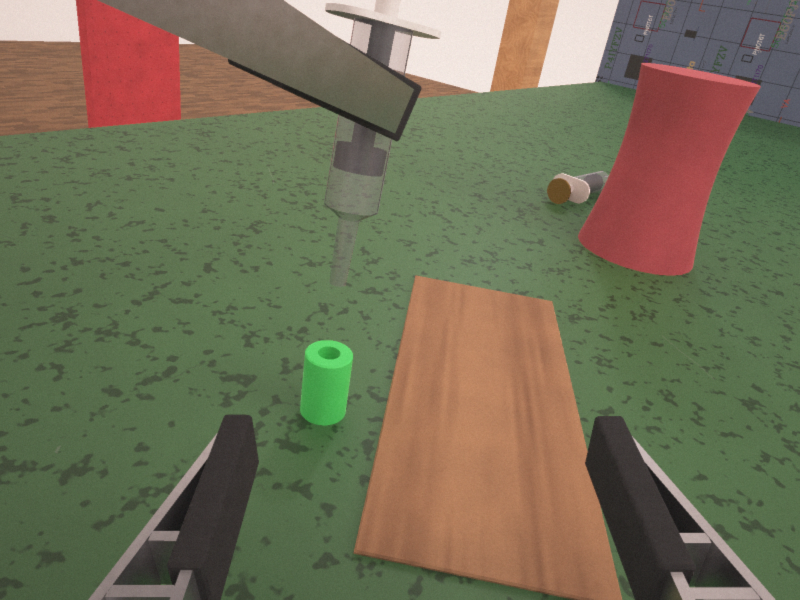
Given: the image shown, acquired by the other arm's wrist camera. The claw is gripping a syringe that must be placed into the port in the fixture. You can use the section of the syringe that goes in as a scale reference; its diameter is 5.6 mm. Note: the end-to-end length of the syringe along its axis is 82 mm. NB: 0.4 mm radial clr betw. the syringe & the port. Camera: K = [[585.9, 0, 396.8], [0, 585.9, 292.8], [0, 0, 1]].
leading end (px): [337, 283]
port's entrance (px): [329, 352]
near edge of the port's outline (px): [328, 359]
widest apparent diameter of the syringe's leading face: 16 px
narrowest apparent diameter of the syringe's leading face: 5 px
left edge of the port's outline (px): [318, 351]
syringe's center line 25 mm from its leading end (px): [353, 194]
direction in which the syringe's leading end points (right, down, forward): [-0.20, 0.92, 0.33]
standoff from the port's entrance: 21.6 mm
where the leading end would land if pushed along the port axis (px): [330, 348]
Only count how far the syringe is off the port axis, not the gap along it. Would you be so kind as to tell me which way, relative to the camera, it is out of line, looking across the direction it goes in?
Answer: Away from the camera
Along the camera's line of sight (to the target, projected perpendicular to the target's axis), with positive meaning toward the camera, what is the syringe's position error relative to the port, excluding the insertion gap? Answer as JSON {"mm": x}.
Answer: {"mm": -2.0}
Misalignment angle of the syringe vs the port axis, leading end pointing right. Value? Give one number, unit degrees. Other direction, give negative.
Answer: -4
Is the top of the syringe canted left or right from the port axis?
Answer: right
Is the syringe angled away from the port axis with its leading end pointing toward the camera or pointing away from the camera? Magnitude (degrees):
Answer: toward, 9°
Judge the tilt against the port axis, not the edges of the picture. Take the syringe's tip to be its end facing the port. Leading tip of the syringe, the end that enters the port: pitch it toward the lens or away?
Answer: Away
